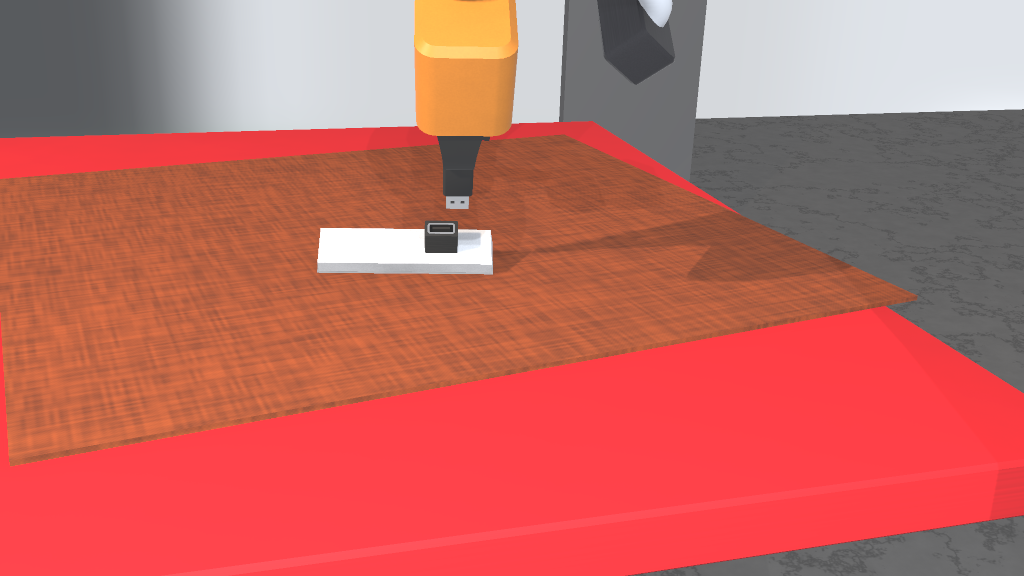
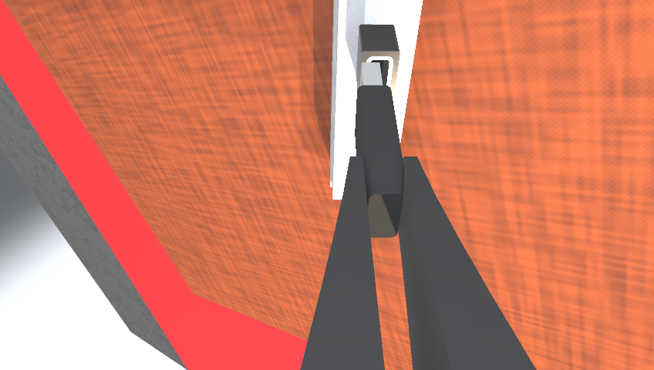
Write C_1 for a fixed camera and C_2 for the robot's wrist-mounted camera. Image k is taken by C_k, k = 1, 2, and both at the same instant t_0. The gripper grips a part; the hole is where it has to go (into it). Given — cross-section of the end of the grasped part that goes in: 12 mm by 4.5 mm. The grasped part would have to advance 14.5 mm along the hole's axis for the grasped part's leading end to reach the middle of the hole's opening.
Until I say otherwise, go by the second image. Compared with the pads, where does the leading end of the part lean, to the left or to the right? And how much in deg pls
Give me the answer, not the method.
0°
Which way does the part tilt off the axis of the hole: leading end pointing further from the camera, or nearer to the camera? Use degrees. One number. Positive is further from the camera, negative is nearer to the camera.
0
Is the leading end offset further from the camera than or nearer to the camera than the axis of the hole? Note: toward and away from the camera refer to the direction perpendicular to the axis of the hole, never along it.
Nearer
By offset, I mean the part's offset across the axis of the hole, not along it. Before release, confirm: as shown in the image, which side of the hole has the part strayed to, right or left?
Left
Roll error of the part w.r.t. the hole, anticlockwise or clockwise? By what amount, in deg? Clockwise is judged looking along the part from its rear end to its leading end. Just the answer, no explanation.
Anticlockwise, 1°
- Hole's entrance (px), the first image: [441, 228]
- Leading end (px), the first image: [457, 205]
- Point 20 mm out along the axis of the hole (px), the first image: [441, 205]
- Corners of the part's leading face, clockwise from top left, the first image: [446, 202], [468, 202], [468, 209], [446, 209]
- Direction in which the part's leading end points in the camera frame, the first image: [-0.06, 0.57, 0.82]
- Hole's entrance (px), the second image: [378, 79]
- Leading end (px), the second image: [369, 82]
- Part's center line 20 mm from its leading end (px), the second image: [374, 133]
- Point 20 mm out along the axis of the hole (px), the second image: [384, 122]
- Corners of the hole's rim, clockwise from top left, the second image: [370, 59], [389, 60], [385, 98], [367, 97]
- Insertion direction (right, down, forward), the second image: [0.00, -0.71, 0.70]
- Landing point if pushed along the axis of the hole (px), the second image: [365, 53]
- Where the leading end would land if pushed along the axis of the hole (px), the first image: [456, 222]
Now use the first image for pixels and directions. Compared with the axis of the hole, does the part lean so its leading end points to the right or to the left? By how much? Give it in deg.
0°
